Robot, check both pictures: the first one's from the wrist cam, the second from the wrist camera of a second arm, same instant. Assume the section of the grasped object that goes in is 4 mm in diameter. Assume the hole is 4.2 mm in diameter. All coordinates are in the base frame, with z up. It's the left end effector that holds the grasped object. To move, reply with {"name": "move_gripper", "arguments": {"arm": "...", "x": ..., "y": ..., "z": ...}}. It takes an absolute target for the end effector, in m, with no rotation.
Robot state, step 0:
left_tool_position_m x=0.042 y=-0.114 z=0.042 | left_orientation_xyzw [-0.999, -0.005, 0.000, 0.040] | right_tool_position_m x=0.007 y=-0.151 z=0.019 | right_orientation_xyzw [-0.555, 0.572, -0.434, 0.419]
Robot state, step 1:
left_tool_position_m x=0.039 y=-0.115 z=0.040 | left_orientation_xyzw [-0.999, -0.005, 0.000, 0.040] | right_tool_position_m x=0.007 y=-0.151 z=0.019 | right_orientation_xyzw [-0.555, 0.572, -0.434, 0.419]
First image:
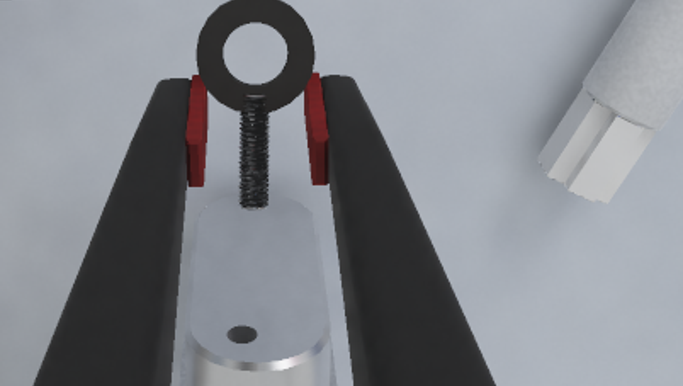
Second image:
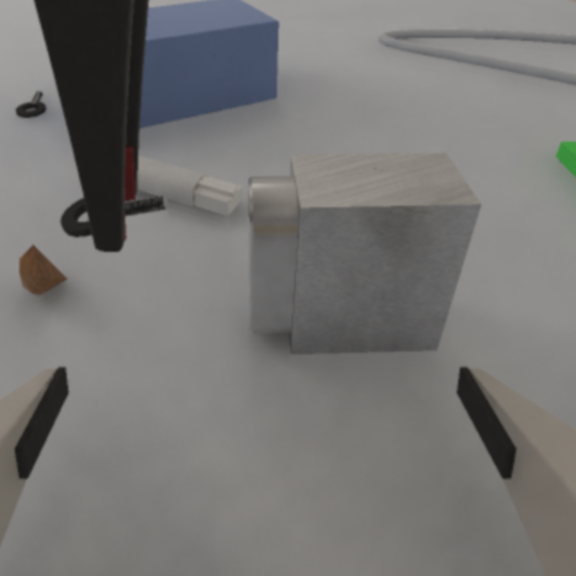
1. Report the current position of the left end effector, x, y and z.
x=0.039 y=-0.115 z=0.040
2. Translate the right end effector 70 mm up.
{"name": "move_gripper", "arguments": {"arm": "right", "x": 0.007, "y": -0.151, "z": 0.089}}
